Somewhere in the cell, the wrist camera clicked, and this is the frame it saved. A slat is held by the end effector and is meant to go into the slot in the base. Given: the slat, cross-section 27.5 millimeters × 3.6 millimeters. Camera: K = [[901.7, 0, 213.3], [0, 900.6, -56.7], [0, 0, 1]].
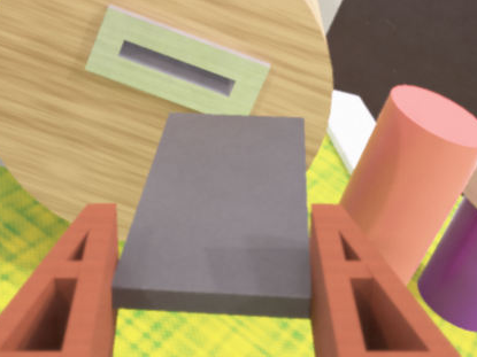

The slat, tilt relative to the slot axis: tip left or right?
Right

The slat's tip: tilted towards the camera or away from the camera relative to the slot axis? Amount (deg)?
Away, 5 degrees

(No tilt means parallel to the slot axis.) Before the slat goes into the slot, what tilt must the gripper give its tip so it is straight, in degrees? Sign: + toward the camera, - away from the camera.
+5°

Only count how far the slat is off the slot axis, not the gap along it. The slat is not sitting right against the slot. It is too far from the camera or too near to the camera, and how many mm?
Too near to the camera, by 4.1 mm.

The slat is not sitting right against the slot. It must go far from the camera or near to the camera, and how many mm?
Far from the camera, by 4.1 mm.

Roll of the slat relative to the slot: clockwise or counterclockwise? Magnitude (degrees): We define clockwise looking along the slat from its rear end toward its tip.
Counterclockwise, 21 degrees

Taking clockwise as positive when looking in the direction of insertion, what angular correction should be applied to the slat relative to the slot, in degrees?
21°
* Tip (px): [236, 122]
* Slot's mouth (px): [176, 68]
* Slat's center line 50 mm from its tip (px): [216, 254]
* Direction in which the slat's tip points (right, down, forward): [0.08, -0.20, 0.98]
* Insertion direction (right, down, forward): [0.03, -0.30, 0.95]
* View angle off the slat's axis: 23 degrees

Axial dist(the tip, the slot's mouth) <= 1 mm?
No
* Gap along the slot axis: 31.3 mm
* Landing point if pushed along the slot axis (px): [237, 58]
